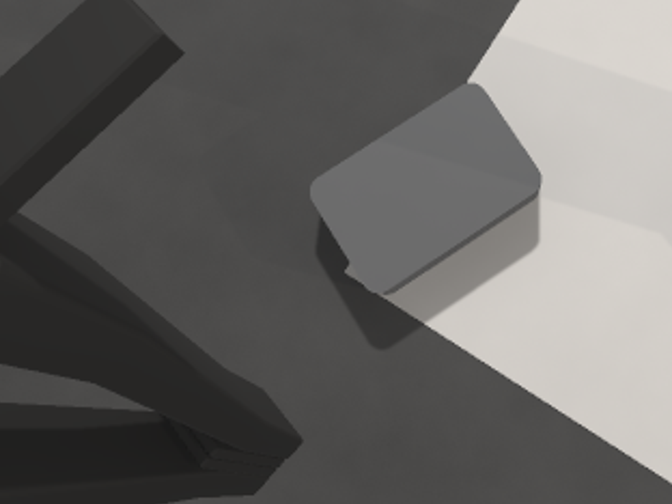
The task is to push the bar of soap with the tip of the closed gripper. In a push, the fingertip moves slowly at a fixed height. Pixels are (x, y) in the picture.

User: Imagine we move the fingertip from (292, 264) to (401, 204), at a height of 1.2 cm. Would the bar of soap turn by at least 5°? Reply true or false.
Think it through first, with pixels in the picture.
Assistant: In the picture, it goes mostly right.
The center of mass is at (428, 189).
The push's line passes through the center of mass.
Pushing right, through the center of mass, slides it with almost no turn.
Answer: false
